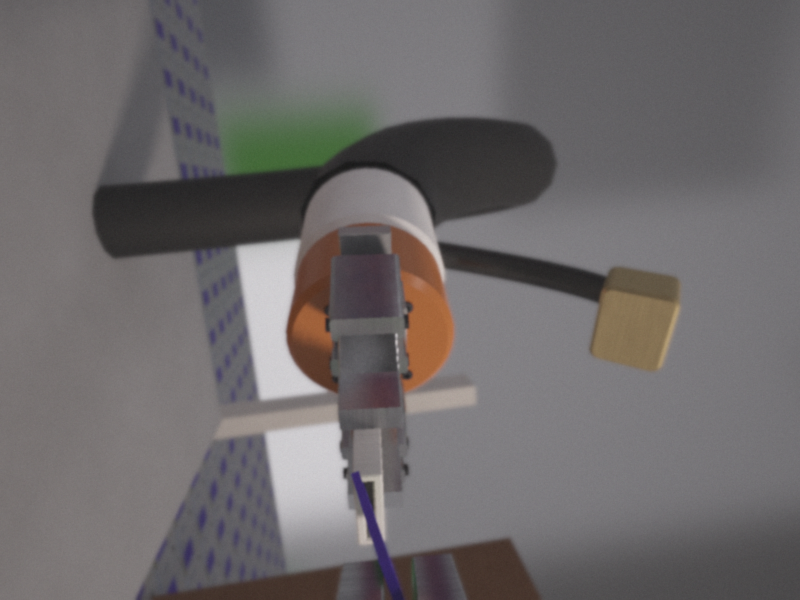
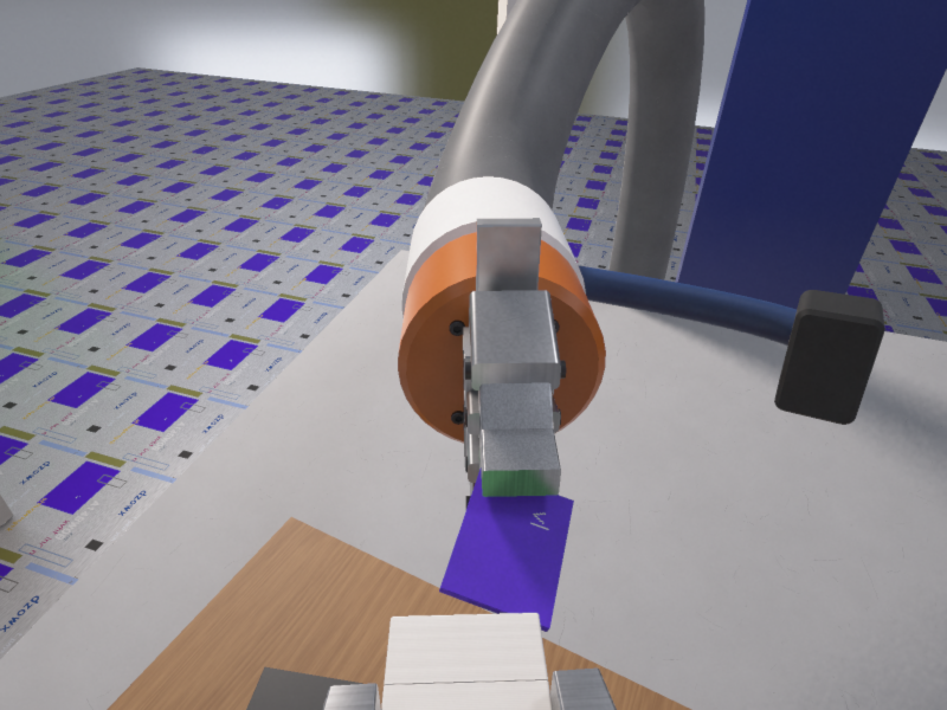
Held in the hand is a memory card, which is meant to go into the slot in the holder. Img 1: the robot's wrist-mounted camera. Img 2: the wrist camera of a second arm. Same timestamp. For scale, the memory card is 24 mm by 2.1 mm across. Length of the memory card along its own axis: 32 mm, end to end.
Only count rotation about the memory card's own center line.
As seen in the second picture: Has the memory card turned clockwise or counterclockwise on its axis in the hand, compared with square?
Clockwise
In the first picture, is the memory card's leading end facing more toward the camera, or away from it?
Away
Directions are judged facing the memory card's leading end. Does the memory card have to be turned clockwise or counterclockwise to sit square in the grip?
Counterclockwise
